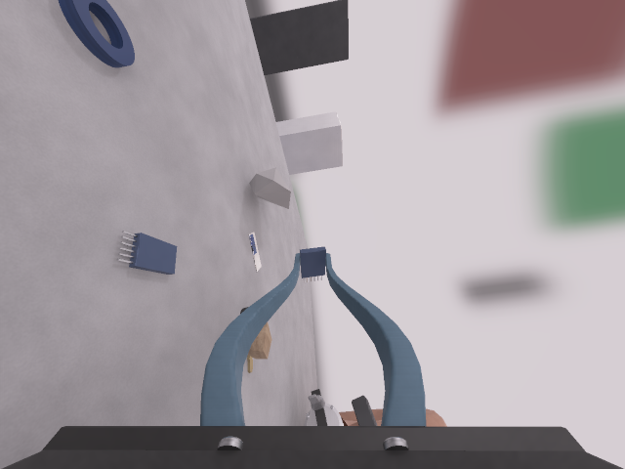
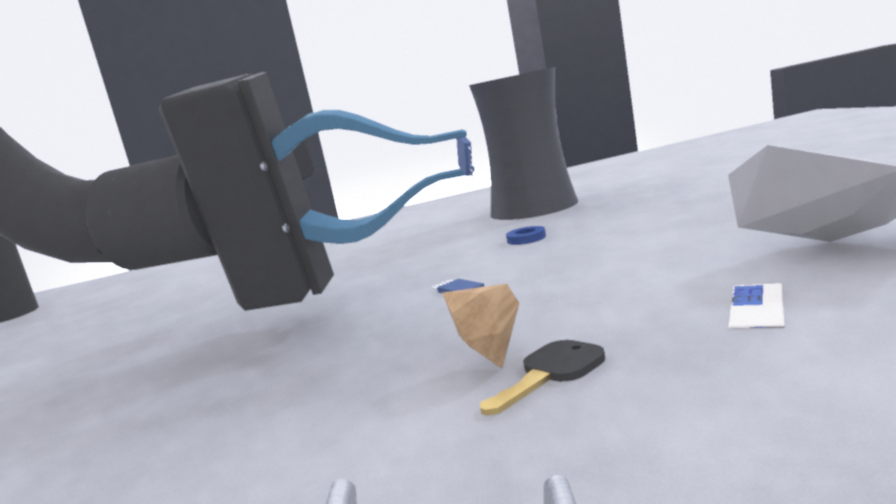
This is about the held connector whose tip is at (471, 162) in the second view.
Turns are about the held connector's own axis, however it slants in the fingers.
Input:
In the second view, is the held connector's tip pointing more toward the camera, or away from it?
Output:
toward
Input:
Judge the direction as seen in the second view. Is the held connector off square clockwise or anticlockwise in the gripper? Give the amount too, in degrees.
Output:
10 degrees clockwise
